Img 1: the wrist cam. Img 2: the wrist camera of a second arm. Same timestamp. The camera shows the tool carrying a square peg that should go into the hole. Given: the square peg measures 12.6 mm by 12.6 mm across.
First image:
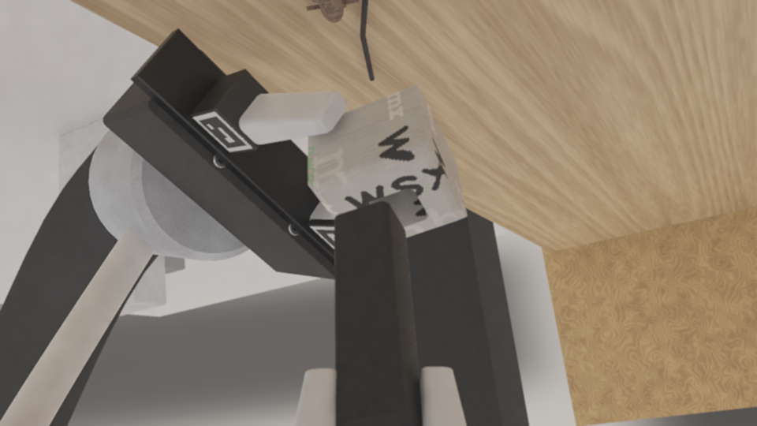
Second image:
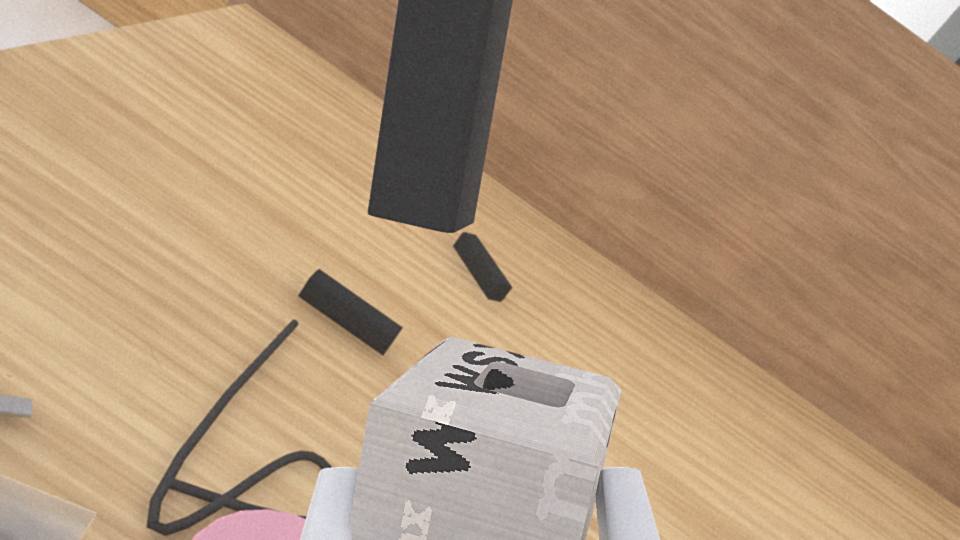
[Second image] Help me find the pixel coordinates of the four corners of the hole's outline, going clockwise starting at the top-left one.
(492, 359), (576, 381), (563, 409), (470, 385)
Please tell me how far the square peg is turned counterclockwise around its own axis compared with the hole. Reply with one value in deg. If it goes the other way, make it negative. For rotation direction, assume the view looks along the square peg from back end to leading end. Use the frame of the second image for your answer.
-1
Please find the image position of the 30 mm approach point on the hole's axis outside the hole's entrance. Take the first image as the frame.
(409, 310)
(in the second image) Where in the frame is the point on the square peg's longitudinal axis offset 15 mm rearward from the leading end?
(439, 110)
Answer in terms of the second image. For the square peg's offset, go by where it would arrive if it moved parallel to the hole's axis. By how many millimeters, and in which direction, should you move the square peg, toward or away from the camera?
3.7 mm toward the camera
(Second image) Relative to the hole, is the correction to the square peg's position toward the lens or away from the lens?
Toward the lens
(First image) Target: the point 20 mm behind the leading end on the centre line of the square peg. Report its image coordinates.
(374, 303)
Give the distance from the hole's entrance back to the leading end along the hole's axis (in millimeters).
19.6
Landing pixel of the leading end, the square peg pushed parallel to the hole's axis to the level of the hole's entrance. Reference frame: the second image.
(398, 350)
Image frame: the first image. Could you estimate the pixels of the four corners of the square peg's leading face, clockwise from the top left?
(331, 216), (386, 199), (408, 234), (355, 250)
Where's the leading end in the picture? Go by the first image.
(370, 225)
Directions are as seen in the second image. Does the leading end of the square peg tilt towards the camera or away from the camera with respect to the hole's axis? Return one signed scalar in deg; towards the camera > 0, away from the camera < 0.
-1
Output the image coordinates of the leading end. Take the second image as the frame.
(422, 217)
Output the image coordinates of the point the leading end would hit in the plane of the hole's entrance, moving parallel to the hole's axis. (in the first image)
(365, 162)
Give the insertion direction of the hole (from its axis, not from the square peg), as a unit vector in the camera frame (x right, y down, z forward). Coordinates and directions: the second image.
[-0.18, 0.96, 0.22]
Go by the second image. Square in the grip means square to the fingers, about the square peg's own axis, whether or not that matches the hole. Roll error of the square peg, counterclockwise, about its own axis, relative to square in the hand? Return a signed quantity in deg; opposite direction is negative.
22
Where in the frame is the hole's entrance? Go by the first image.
(397, 211)
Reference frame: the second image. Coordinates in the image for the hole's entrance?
(525, 383)
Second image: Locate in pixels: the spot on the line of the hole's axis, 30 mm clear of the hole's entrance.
(569, 172)
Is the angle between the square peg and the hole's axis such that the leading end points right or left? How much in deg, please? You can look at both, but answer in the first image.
1° right
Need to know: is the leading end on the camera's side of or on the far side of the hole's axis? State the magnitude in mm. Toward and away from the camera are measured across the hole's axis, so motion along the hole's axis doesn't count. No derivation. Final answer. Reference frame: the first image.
17.7 mm to the camera's side
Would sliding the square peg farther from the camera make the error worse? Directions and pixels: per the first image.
No
